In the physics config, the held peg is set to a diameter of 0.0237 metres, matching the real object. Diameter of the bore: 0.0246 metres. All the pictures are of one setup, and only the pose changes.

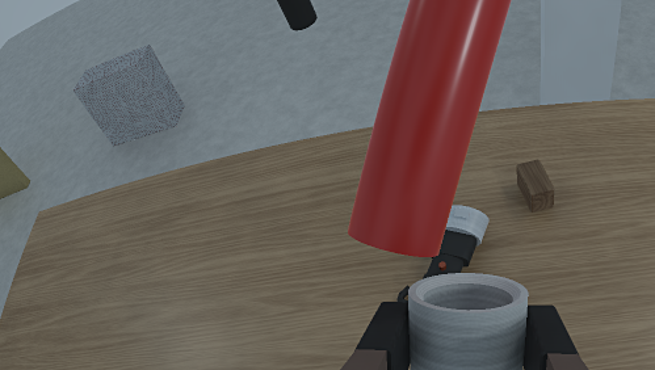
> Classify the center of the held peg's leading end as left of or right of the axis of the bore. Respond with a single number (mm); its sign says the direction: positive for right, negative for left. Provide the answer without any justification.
-19.6
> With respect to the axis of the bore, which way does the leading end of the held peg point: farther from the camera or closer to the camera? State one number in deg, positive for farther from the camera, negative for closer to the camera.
-3
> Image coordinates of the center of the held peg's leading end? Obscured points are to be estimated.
(393, 242)
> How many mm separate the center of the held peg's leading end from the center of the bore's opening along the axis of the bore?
15.2 mm

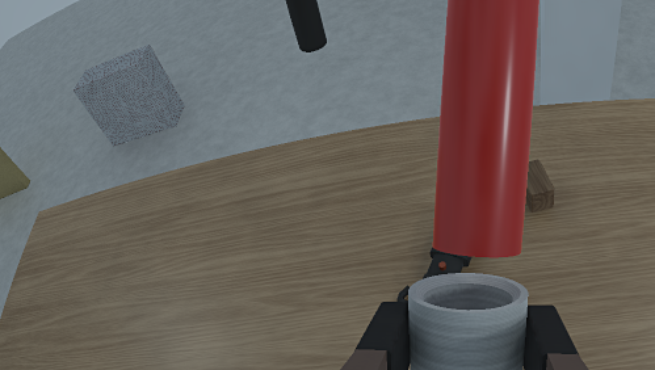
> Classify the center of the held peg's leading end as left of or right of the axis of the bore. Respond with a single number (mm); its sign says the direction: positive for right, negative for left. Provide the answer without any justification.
2.1
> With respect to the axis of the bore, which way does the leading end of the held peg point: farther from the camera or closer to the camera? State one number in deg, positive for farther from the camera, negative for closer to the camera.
-5
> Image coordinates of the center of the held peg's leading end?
(476, 248)
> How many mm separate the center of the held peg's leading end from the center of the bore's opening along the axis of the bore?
11.7 mm

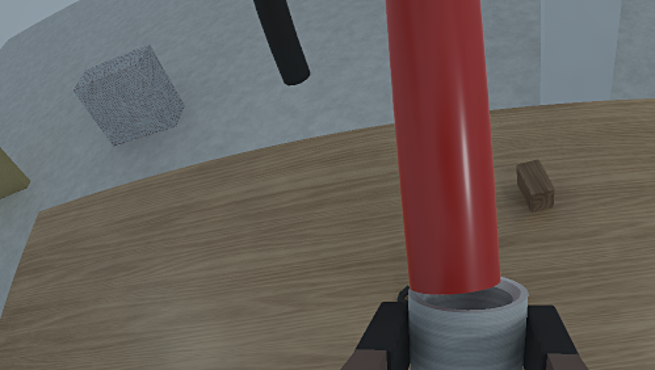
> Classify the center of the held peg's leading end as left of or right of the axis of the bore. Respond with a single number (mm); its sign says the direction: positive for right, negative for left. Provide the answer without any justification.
-3.5
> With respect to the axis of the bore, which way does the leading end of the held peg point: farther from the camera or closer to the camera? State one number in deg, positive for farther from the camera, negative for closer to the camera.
-5
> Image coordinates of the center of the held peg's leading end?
(455, 282)
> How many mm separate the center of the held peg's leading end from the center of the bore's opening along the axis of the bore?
4.1 mm

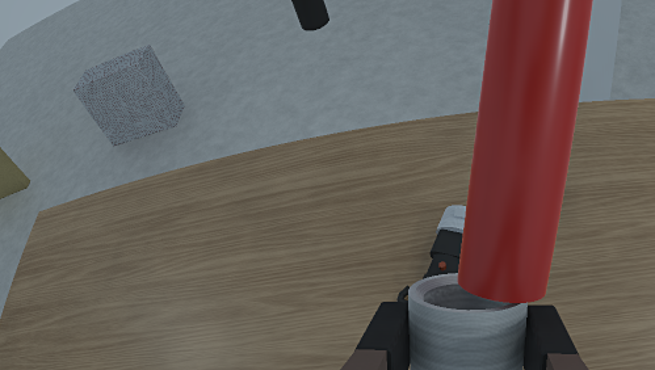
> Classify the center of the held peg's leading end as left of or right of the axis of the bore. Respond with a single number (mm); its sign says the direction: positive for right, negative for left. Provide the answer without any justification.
8.9
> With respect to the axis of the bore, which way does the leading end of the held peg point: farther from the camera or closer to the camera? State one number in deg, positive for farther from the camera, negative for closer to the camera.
2
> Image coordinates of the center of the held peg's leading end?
(501, 285)
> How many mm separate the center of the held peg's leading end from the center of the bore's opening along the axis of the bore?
2.9 mm

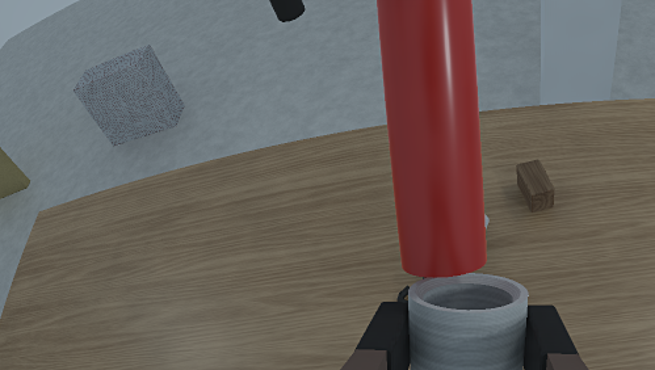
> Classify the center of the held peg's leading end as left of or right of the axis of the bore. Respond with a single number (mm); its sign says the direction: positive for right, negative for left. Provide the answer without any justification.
-6.7
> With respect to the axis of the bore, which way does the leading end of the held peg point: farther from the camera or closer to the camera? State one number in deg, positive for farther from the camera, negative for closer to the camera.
4
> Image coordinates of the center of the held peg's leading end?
(444, 261)
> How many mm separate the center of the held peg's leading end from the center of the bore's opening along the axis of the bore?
6.5 mm

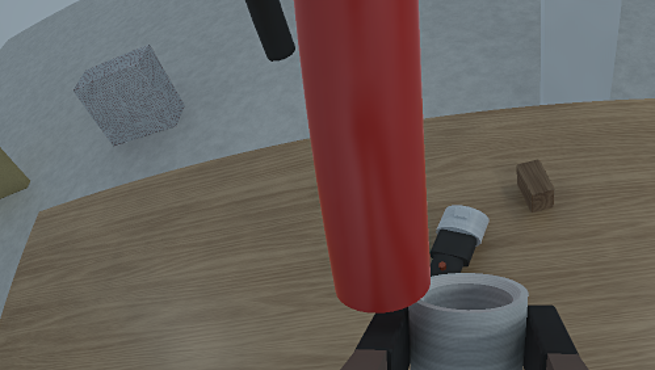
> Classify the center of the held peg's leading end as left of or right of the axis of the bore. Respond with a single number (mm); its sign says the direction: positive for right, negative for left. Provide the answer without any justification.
-22.0
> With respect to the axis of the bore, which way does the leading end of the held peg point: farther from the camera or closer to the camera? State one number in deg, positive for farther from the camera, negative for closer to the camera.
17
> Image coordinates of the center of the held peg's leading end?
(382, 282)
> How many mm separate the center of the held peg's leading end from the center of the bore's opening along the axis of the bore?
6.5 mm
